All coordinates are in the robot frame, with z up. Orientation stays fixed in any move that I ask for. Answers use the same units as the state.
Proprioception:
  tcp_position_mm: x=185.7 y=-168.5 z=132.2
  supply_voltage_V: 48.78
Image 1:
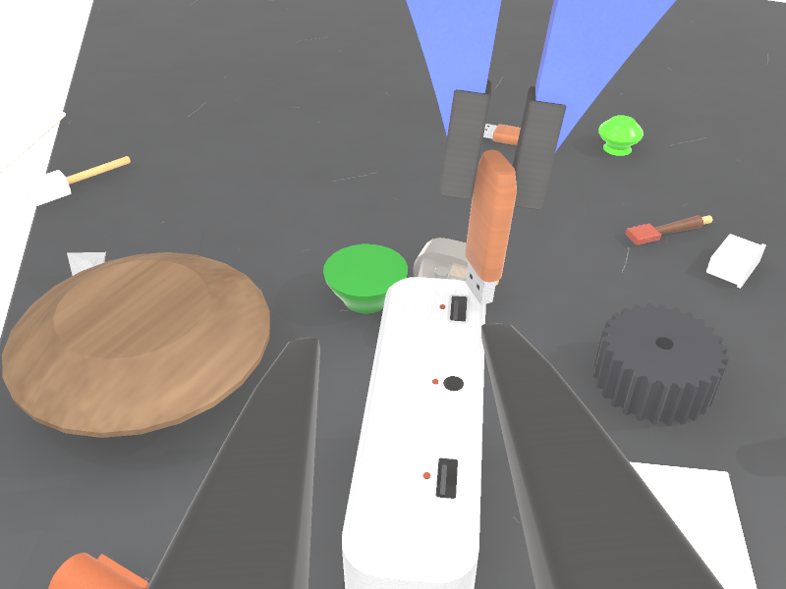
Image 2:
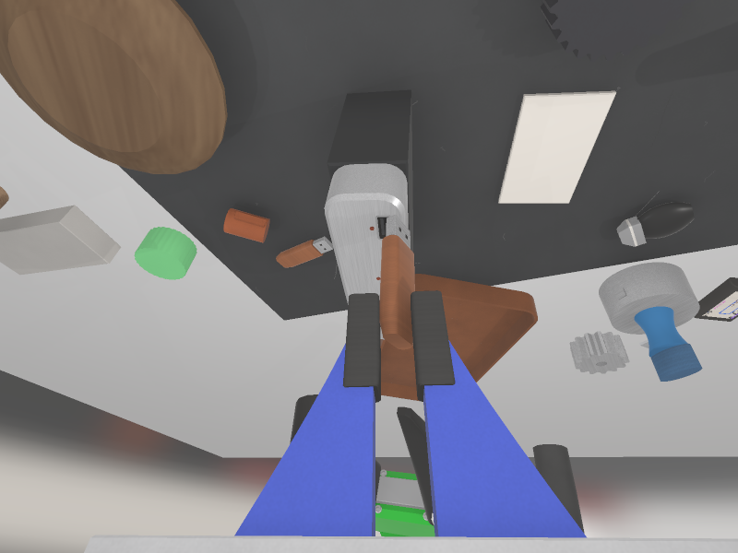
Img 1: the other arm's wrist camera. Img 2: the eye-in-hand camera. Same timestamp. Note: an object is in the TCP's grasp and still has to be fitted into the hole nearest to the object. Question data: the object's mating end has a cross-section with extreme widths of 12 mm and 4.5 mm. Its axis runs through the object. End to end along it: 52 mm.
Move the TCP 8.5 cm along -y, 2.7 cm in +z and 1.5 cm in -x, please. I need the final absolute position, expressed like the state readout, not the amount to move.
x=170.7 y=-253.5 z=159.2
